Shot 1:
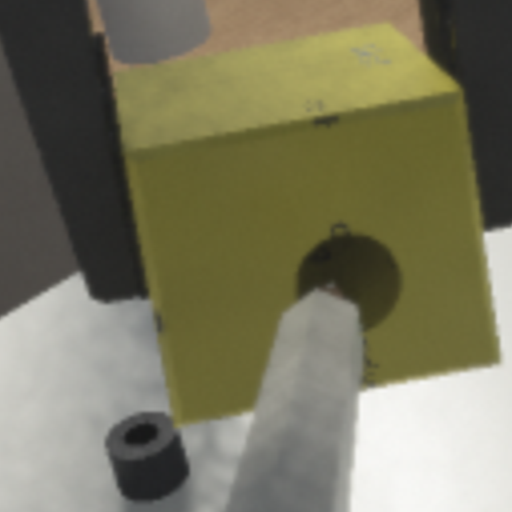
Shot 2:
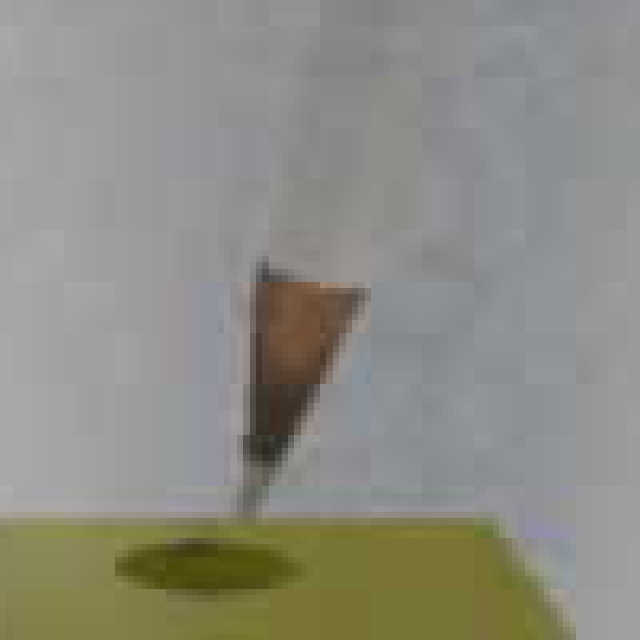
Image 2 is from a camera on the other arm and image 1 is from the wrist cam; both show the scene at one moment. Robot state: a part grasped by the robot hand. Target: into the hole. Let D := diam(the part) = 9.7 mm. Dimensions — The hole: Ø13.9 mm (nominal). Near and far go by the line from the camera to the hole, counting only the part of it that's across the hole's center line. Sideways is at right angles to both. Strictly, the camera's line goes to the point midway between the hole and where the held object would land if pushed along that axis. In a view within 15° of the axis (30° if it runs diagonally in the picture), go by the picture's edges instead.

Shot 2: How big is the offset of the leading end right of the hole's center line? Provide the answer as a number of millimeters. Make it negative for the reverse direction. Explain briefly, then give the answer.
Leading end at (246, 518), hole at (206, 566)
Gap along the axis ≈ 4.3 mm
Pushed straight in, it lands at (244, 574)
Its miss has a component of 38.1 px right
Scale that way ≈ 13.21 px/mm
Offset = 38.1 / 13.21 = 2.9 mm
=> +2.9
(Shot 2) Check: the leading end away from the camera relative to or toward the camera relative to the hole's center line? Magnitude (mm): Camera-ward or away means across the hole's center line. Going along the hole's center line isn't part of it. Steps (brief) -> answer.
Shot 2: leading end at (246, 518), hole at (206, 566)
Shot 1: leading end at (331, 286), hole at (348, 284)
Let g be the gap along the axis, d the offset away from shot 2's camera, and s the offset to the right in shot 2
s ≈ 2.9 mm
In shot 2 it looks 3.6 mm out along the axis: 0.96 g + 0.28 d = 3.6
In shot 1 it looks -0.7 mm out along the axis: 0.41 g + 0.85 d - 0.33 s = -0.7
Solving: g = 4.3 mm, d = -1.8 mm
=> toward, 1.8 mm
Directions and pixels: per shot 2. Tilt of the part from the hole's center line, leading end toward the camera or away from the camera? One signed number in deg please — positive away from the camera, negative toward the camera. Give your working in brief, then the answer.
If it were straight, the part would be seen about 75° from end-on
It's seen about 67° from end-on
Its rear end leans 75 - 67 = 8° toward the camera, so its leading end points away from the camera
=> +8
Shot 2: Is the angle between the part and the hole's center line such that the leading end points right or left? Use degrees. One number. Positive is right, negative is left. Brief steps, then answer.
Leading end at (246, 518)
30 mm back along its center line: (354, 120)
If it were straight, that would be at (260, 99)
The difference has a component of 93.4 px right
At about 14.66 px/mm, that's 93.4 / 14.66 = 6.4 mm
Its rear end leans asin(6.4 / 30) = 12° that way, so its leading end points left
=> -12
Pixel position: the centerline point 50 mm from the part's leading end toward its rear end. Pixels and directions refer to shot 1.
(305, 425)
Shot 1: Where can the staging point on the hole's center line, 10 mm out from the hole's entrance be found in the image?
(364, 315)
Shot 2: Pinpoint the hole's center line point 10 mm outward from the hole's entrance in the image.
(209, 437)
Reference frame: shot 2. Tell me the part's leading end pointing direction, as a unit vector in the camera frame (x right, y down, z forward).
[-0.20, 0.84, 0.51]
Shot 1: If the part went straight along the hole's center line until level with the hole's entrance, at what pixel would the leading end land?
(325, 273)
